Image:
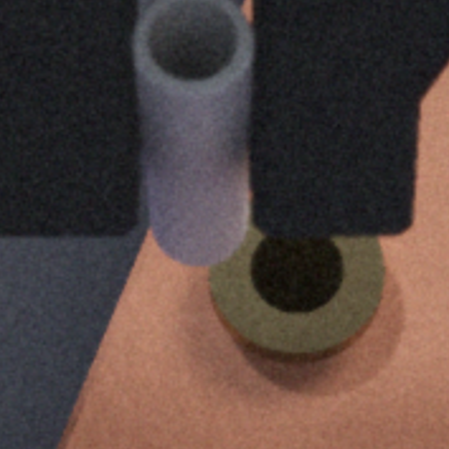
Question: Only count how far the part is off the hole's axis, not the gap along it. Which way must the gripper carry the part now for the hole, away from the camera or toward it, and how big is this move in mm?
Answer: Away from the camera, 2 mm.
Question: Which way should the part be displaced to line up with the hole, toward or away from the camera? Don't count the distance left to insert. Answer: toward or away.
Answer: away
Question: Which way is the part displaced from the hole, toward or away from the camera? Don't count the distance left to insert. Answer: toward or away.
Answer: toward
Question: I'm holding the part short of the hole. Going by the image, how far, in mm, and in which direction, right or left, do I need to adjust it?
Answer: 7 mm, right
